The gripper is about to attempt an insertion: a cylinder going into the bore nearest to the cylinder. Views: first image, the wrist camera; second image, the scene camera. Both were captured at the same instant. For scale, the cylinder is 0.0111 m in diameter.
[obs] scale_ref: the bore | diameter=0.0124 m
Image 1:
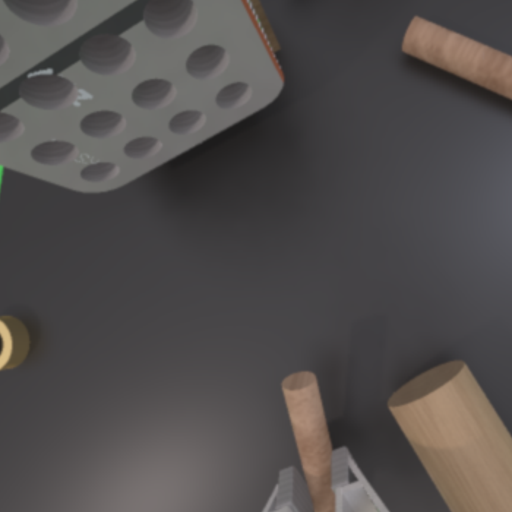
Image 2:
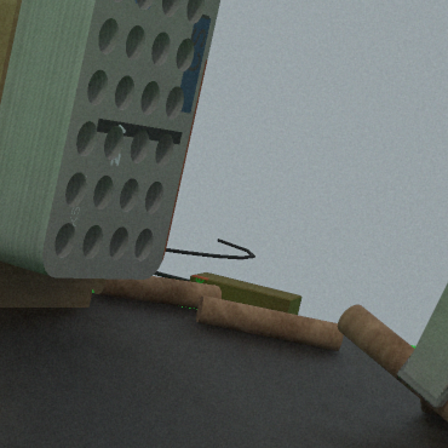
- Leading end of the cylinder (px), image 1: x=298, y=380
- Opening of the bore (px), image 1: x=187, y=122
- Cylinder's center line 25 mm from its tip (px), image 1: x=314, y=444
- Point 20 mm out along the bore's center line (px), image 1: x=210, y=176
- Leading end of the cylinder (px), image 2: x=350, y=318
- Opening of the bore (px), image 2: x=119, y=243
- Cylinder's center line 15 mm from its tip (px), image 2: x=381, y=344
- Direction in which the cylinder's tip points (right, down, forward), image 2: [-0.49, -0.49, 0.72]
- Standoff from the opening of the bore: 92 mm
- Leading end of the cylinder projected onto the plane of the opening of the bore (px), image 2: x=116, y=252
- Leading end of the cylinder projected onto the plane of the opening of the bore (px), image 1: x=191, y=128

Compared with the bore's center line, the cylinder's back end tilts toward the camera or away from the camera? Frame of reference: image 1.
Away

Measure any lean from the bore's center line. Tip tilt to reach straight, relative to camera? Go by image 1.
23° away from the camera.

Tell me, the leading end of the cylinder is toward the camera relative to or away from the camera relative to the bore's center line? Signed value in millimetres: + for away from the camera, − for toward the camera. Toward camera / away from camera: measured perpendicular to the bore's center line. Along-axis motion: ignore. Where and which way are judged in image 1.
4

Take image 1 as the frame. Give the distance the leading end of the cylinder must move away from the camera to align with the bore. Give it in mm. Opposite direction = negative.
-4

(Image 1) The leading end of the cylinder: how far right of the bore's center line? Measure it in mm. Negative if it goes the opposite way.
1

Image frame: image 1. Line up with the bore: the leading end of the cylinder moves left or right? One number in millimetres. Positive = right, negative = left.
-1

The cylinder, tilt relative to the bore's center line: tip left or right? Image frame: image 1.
Right

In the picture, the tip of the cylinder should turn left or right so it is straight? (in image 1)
left

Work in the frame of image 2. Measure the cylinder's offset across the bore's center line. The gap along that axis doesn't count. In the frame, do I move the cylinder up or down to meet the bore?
up

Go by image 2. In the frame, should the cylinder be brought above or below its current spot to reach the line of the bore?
Above

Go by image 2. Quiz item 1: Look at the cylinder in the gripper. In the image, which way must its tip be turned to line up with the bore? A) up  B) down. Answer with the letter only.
B

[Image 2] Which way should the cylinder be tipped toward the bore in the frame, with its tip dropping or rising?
dropping
